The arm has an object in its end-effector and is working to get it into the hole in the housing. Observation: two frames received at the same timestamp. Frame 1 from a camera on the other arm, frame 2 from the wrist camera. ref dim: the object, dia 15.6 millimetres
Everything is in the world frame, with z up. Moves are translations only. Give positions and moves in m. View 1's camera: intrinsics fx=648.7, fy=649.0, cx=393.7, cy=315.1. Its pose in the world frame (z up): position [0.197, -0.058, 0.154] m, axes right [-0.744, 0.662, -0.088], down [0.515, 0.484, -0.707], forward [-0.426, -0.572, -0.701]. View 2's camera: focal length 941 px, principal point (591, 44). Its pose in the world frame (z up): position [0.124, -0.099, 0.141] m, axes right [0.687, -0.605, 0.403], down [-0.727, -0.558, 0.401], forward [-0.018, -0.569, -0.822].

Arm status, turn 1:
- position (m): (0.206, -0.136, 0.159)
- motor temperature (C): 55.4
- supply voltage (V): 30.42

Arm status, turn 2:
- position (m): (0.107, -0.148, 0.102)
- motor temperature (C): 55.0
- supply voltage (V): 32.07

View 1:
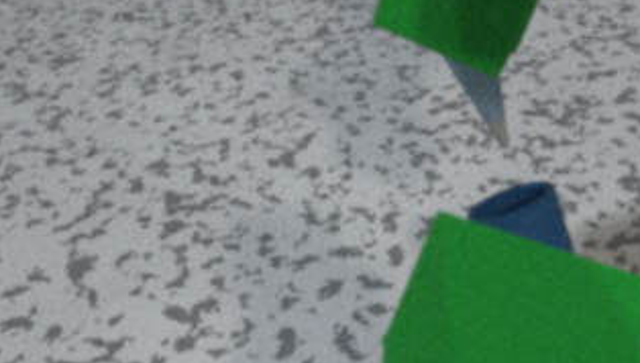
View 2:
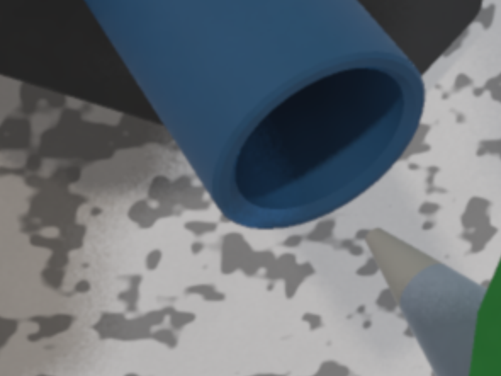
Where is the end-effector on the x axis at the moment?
0.107 m
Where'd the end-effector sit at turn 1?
(0.206, -0.136, 0.159)
